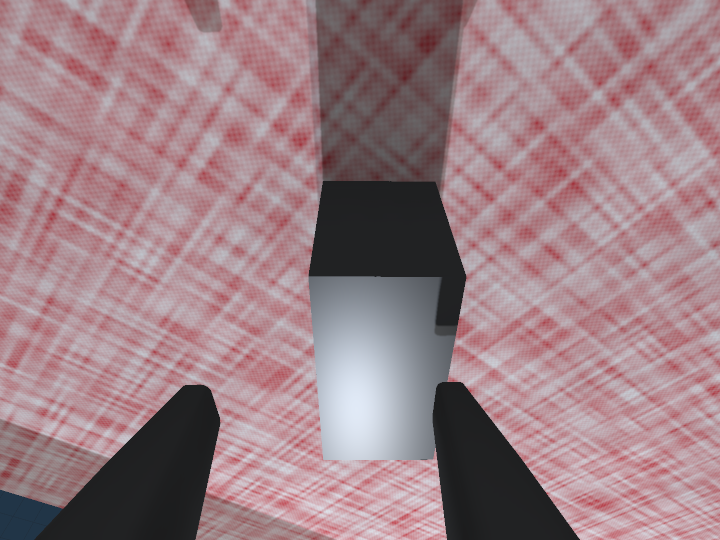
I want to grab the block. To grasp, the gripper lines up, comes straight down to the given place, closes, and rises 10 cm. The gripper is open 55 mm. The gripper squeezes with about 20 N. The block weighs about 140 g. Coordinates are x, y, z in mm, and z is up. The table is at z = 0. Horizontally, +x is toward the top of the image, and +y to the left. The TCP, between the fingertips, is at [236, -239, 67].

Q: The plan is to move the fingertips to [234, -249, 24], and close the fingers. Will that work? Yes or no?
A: Yes

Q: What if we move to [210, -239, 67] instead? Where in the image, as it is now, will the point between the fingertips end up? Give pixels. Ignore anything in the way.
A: [328, 459]

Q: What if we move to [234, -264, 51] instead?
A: [416, 360]

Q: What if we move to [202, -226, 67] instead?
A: [287, 475]

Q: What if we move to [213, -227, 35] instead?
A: [298, 367]
